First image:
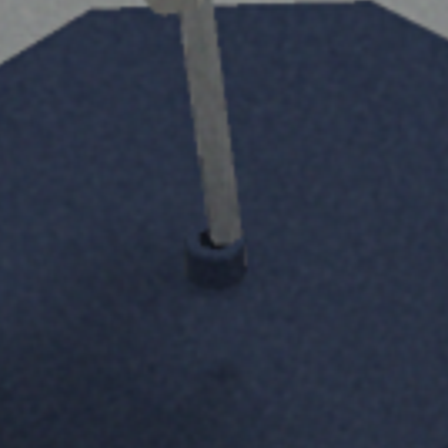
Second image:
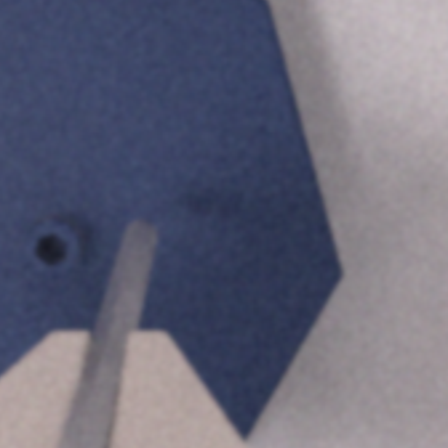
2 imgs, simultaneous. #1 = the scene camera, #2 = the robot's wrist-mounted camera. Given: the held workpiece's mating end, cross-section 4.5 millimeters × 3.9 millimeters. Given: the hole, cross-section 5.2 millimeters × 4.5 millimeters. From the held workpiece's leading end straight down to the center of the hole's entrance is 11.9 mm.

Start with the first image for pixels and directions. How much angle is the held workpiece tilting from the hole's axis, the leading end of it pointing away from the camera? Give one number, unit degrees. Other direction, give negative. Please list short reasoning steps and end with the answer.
If it were straight, the held workpiece would be seen about 52° from end-on
It's seen about 55° from end-on
Its tail end leans 55 - 52 = 3° farther from the camera, so its leading end points closer to the camera
=> -3
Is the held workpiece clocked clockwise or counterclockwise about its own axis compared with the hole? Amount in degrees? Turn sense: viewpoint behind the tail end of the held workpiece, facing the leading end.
counterclockwise, 10°
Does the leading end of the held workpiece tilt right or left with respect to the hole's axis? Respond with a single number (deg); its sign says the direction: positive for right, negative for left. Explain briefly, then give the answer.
Leading end at (225, 236)
30 mm back along its center line: (199, 40)
If it were straight, that would be at (228, 46)
The difference has a component of 28.8 px left
At about 7.99 px/mm, that's 28.8 / 7.99 = 3.6 mm
Its tail end leans asin(3.6 / 30) = 7° that way, so its leading end points right
=> 7
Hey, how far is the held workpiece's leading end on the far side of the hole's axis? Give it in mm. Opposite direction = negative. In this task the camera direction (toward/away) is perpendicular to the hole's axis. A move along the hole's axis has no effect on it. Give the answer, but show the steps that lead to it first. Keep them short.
The first image: leading end at (225, 236), hole at (215, 238)
The second image: leading end at (141, 233), hole at (51, 249)
Let g be the gap along the axis, d the offset away from the first image's camera, and s the offset to the right in the first image
s ≈ 1.4 mm
In the first image it looks 0.2 mm out along the axis: 0.79 g + 0.62 d = 0.2
In the second image it looks 8.7 mm across the axis (right is positive): -0.67 d - 0.75 s = 8.7
Solving: g = 11.7 mm, d = -14.6 mm
=> -14.6
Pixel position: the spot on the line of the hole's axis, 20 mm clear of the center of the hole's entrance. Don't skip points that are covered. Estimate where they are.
(216, 119)
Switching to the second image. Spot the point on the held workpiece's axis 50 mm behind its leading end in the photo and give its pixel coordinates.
(95, 409)
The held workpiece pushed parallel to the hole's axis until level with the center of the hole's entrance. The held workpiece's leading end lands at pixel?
(146, 217)
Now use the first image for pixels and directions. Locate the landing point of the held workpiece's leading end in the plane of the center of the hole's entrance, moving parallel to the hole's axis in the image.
(224, 307)
